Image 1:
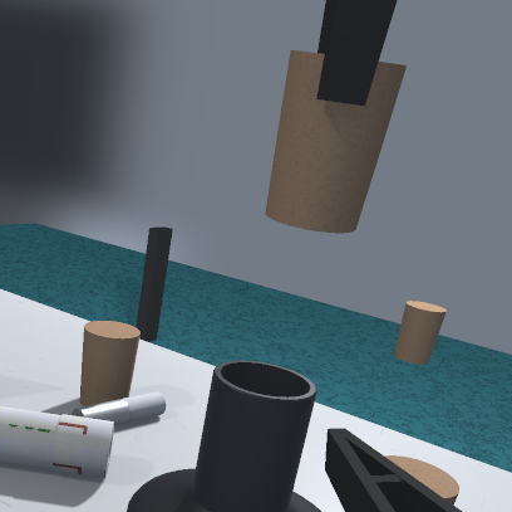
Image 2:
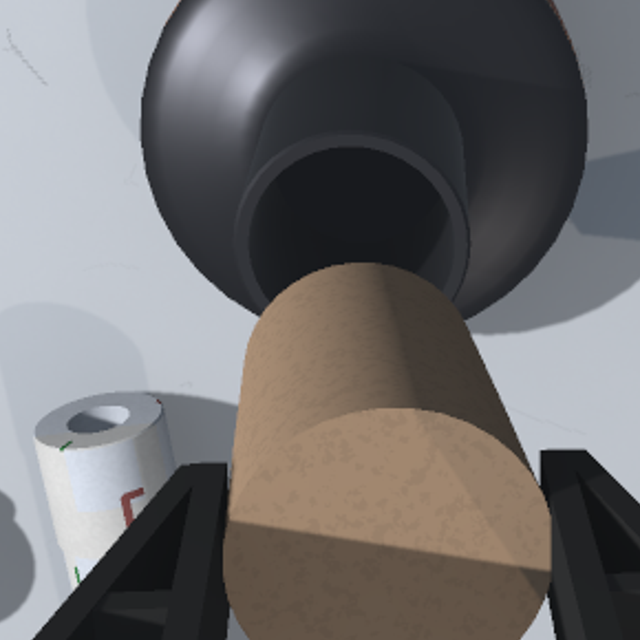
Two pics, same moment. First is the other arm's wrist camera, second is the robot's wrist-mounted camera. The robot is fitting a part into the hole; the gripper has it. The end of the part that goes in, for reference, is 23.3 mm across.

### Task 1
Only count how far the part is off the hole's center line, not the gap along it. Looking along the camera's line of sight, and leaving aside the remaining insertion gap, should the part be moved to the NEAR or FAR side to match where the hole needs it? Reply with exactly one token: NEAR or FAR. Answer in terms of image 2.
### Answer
FAR
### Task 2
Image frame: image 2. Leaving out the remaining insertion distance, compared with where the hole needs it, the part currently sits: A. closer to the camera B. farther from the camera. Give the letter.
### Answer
A
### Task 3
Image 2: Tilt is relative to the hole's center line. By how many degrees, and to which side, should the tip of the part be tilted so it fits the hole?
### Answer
5.3° to the right
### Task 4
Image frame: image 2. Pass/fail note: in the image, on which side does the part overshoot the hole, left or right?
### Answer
Right
